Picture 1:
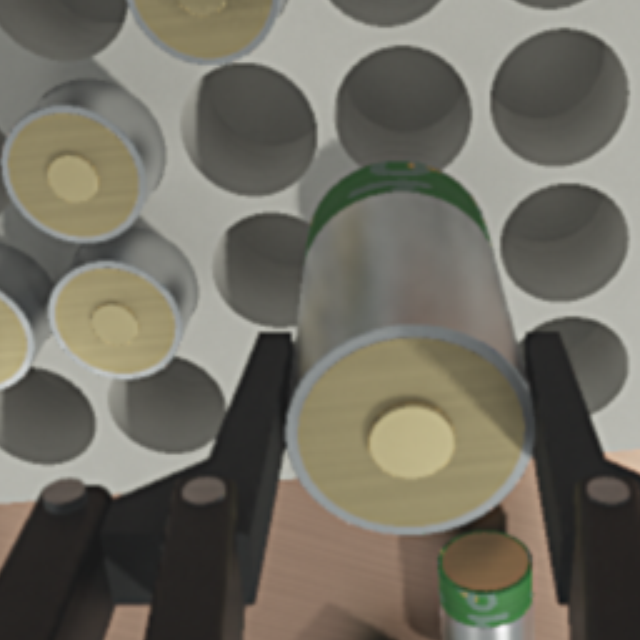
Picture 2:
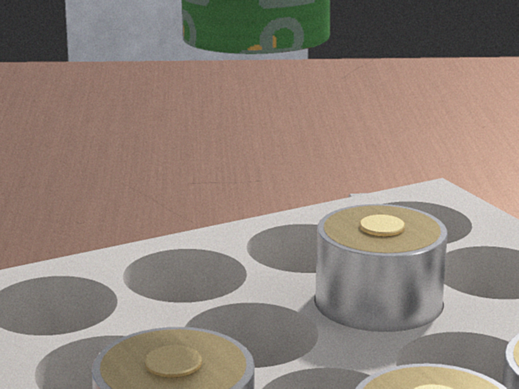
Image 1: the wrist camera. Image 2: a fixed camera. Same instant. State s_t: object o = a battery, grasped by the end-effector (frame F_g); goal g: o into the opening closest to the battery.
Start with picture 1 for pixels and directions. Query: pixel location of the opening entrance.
(403, 116)
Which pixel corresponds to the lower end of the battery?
(398, 247)
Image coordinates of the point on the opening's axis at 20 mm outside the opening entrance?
(401, 142)
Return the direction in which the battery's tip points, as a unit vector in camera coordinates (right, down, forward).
[-0.04, -0.51, 0.86]
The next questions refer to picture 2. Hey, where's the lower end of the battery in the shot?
(256, 37)
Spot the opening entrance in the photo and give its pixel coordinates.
(250, 333)
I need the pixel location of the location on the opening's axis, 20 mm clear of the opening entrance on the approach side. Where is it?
(250, 260)
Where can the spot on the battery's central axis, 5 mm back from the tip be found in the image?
(255, 16)
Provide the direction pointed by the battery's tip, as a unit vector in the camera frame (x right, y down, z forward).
[0.02, 0.94, 0.34]
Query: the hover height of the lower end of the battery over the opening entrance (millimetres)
75.0 mm
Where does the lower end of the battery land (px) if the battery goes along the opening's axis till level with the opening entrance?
(254, 332)
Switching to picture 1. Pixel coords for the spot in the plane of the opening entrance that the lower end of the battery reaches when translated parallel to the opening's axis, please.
(403, 120)
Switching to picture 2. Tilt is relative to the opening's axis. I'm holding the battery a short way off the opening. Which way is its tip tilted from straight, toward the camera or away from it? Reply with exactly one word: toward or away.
toward
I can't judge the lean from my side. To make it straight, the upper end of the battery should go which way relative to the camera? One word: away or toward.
toward
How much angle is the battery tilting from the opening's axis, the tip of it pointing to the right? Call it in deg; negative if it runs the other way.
1.2
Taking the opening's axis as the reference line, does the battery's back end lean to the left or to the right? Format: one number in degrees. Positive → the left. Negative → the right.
1.2
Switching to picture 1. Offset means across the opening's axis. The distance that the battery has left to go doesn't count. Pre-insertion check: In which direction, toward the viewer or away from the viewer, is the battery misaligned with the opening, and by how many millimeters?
Away from the viewer, 1.2 mm
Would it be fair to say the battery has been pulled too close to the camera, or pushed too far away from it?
pushed
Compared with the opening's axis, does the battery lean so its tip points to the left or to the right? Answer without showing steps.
left
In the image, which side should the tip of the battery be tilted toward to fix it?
Right
